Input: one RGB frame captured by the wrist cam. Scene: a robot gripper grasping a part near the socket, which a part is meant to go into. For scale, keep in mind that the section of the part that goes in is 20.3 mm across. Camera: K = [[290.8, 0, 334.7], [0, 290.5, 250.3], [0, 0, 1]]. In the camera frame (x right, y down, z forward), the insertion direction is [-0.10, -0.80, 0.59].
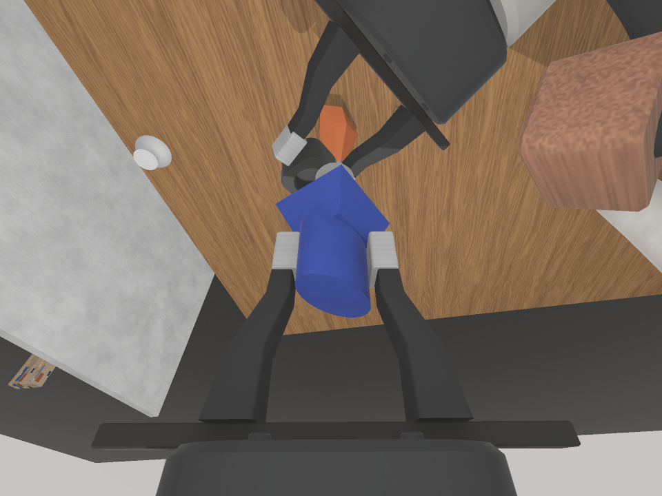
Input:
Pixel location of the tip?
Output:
[334, 178]
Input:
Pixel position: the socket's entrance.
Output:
[310, 182]
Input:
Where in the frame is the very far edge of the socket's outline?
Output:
[312, 195]
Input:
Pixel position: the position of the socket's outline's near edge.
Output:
[308, 168]
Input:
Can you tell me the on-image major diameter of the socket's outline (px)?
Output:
34
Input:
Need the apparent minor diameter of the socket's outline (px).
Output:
27
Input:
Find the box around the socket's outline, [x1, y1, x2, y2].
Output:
[293, 168, 327, 195]
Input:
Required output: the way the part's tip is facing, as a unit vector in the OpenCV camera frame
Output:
[0.00, -0.79, 0.61]
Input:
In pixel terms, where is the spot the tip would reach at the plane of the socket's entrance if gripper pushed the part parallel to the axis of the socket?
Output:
[331, 157]
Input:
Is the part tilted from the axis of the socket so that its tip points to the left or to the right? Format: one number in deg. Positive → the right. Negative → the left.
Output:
5.3
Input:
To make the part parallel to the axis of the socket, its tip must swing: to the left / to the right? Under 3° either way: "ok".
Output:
Left
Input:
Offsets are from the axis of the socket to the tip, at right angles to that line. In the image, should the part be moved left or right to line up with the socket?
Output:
Left
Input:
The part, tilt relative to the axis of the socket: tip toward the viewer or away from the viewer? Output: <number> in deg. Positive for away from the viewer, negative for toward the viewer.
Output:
1.7
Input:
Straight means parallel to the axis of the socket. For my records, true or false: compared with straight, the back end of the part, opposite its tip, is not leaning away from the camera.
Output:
True
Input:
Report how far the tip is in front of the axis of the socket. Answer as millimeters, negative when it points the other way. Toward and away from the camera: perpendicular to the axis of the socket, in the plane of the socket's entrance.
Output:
16.0
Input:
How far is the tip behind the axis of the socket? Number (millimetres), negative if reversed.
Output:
-16.0
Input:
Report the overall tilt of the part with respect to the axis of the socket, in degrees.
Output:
5.6
